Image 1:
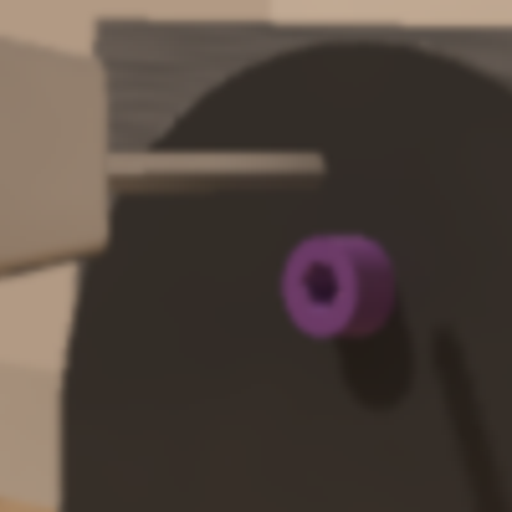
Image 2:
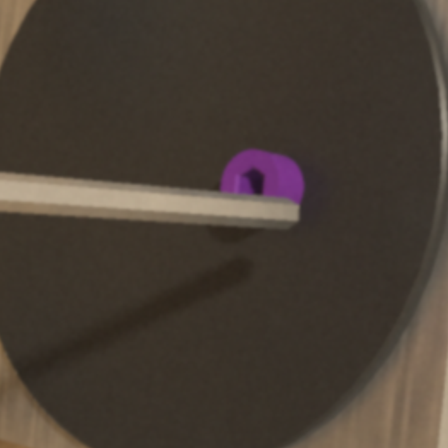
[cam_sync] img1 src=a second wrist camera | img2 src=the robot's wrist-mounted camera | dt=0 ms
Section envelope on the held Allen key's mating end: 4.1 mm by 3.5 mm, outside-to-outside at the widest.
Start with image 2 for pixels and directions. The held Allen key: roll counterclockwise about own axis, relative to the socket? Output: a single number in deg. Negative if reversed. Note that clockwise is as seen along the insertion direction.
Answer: 5
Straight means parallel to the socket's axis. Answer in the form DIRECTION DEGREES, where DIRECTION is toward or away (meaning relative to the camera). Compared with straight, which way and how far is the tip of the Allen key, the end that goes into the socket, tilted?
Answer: toward 2
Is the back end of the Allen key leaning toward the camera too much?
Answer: No
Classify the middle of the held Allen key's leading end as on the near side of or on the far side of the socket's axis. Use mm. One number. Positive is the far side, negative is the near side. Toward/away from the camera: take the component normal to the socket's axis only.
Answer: -12.6
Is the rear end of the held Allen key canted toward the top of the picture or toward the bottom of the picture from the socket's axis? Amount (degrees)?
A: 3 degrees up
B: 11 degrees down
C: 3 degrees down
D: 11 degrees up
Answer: C
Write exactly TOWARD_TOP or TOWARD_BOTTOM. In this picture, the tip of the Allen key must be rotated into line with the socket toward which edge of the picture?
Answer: TOWARD_BOTTOM
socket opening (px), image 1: (319, 286)
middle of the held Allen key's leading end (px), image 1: (311, 170)
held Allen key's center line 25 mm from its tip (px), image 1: (128, 172)
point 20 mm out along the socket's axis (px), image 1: (175, 288)
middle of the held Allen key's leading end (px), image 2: (288, 213)
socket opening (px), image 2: (249, 184)
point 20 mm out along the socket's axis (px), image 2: (156, 167)
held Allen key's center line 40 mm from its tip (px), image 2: (63, 196)
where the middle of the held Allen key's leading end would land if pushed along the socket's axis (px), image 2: (319, 219)
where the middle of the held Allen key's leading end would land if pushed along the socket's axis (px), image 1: (360, 172)
